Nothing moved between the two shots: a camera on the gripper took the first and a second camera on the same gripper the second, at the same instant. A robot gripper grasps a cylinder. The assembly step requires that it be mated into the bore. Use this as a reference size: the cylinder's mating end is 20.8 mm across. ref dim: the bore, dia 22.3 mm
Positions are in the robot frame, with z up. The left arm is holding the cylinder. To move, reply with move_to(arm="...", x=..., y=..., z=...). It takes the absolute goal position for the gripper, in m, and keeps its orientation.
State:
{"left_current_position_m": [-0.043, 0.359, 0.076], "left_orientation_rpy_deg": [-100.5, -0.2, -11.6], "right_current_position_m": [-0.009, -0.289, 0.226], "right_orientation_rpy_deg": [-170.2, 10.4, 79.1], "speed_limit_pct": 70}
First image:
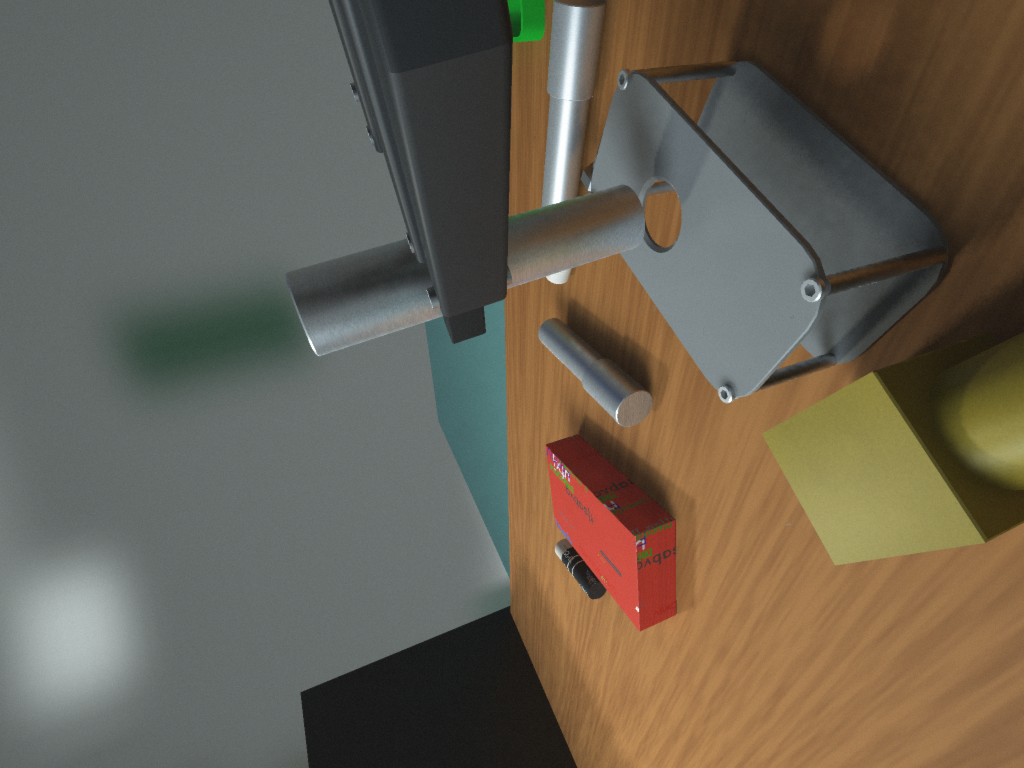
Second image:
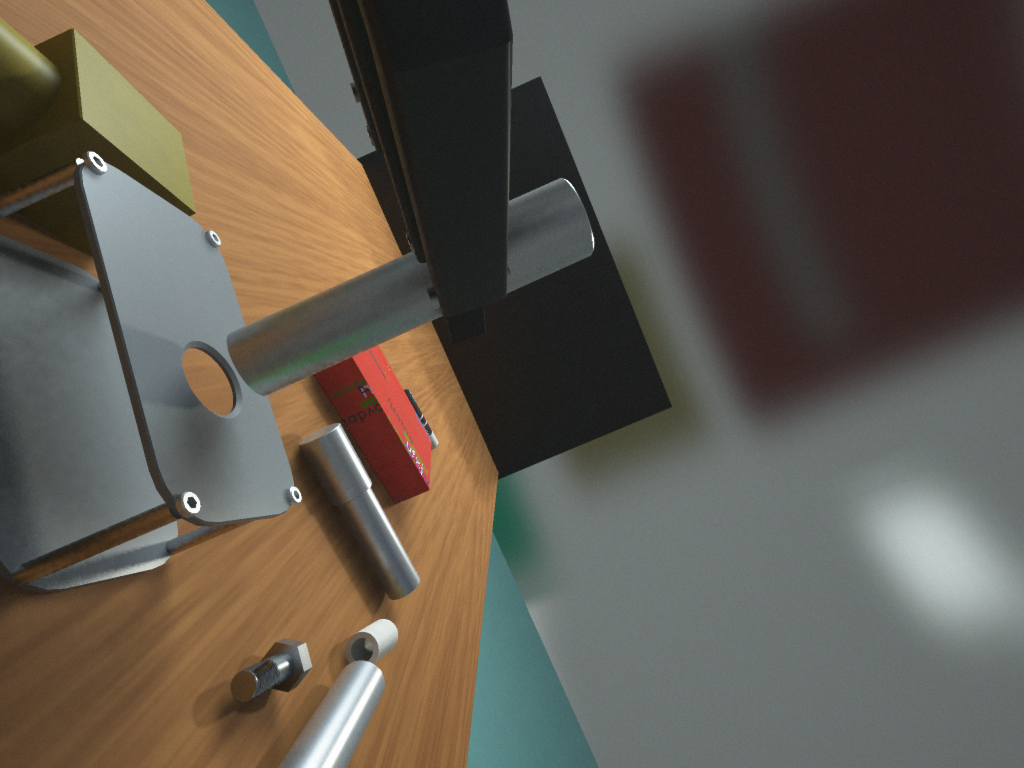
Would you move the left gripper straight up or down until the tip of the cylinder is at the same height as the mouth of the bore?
move_to(arm="left", x=-0.043, y=0.359, z=0.063)

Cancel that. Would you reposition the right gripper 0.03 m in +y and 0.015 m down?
move_to(arm="right", x=-0.009, y=-0.259, z=0.211)
